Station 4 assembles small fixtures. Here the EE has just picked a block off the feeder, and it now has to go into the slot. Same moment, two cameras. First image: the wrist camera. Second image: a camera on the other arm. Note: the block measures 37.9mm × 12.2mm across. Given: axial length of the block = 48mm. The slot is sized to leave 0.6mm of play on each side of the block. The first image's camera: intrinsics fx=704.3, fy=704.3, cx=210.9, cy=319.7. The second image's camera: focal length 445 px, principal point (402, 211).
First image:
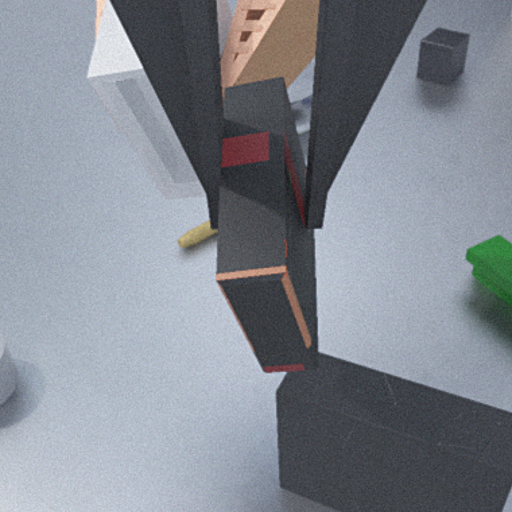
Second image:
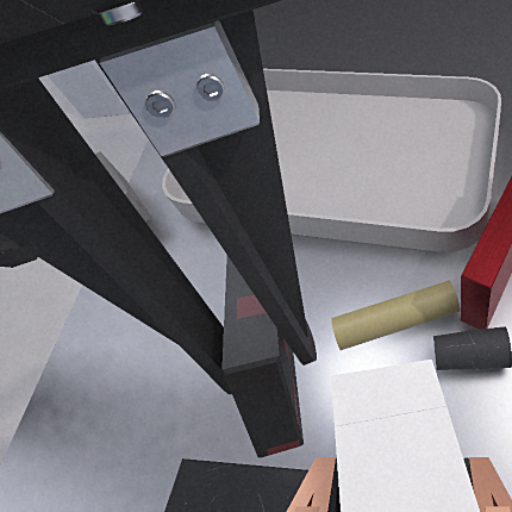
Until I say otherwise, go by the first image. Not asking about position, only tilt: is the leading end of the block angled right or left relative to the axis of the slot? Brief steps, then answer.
Leading end at (273, 143)
30 mm back along its center line: (272, 254)
If it were straight, that would be at (261, 259)
The difference has a component of 9.6 px right
At about 4.88 px/mm, that's 9.6 / 4.88 = 2.0 mm
Its rear end leans asin(2.0 / 30) = 4° that way, so its leading end points left
So: left
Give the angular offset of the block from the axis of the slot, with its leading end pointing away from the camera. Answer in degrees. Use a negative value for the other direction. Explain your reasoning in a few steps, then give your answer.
Leading end at (273, 143)
30 mm back along its center line: (272, 254)
If it were straight, that would be at (261, 259)
The difference has a component of 6.1 px closer to the camera
At about 2.49 px/mm, that's 6.1 / 2.49 = 2.4 mm
Its rear end leans asin(2.4 / 30) = 5° that way, so its leading end points farther from the camera
So: 5
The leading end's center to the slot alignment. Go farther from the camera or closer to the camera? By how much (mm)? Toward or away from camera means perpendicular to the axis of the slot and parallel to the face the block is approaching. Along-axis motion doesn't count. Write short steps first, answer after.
The first image: leading end at (273, 143), slot at (171, 140)
The second image: leading end at (267, 414), slot at (384, 432)
Let g be the gap along the axis, d the offset away from the first image's camera, and s the offset to the right in the first image
s ≈ 23.7 mm
In the first image it looks -3.7 mm out along the axis: 0.79 g + 0.61 d - 0.05 s = -3.7
In the second image it looks 9.8 mm out along the axis: 0.85 g - 0.5 d - 0.16 s = 9.8
Solving: g = 7.7 mm, d = -14.1 mm
So: farther, 14.1 mm
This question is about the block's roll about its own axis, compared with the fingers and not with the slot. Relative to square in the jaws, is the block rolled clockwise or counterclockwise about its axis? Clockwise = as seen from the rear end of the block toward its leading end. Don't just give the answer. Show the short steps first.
Across its leading end, its midline runs from (250, 147) to (296, 139)
Square in the fingers, that would run from (249, 143) to (296, 142)
So it's rolled about 12° counterclockwise
So: counterclockwise
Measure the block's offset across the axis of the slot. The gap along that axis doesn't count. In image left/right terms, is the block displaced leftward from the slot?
No
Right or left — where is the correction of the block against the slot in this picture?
Left
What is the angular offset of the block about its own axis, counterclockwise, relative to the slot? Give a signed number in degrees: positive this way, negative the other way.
-2
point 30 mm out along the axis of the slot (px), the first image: (153, 245)
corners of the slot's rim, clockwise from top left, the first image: (112, 88), (167, 79), (220, 184), (174, 189)
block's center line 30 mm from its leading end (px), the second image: (263, 322)
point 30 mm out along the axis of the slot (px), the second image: (368, 339)
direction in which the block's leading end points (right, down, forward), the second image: [0.28, 0.55, -0.79]
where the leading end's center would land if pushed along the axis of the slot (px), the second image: (265, 444)
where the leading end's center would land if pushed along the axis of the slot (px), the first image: (275, 115)
